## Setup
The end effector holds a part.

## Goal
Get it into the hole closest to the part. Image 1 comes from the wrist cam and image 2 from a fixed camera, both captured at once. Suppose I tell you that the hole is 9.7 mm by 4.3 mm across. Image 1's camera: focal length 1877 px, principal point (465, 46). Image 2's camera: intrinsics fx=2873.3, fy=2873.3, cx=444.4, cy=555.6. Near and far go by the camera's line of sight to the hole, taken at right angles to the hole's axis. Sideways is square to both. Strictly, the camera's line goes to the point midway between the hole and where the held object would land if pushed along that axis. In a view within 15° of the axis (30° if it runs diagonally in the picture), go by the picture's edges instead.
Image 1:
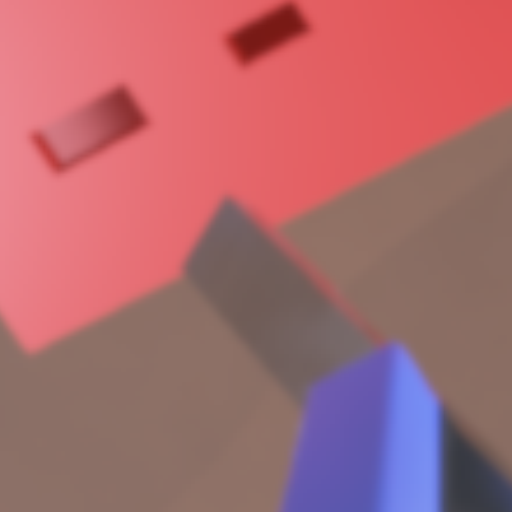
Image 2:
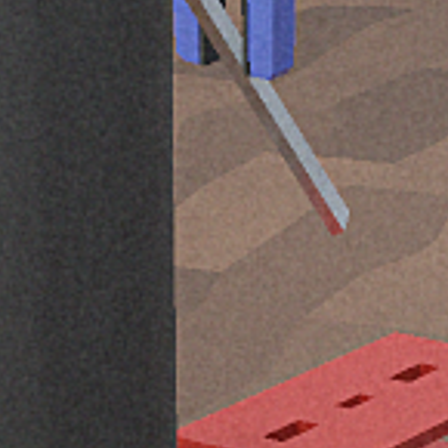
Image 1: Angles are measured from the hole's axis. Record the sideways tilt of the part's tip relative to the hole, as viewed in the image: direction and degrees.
Left, 29°

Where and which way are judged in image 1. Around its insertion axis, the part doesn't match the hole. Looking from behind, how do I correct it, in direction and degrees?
Clockwise by 24°

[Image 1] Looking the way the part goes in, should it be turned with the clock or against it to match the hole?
With it

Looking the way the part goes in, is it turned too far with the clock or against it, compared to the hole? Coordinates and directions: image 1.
Against it

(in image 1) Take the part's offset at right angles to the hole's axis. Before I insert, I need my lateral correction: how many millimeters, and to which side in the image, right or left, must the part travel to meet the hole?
2.4 mm, left

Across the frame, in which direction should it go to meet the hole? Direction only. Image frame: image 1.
left

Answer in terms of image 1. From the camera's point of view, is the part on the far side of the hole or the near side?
The far side

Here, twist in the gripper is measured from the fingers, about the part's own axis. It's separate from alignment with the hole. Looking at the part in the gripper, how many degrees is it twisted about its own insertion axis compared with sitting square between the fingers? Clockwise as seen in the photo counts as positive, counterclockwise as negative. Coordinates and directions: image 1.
-29°

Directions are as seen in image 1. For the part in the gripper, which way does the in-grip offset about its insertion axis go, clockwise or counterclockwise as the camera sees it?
counterclockwise

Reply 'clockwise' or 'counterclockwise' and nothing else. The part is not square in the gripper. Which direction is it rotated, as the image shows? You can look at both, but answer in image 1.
counterclockwise
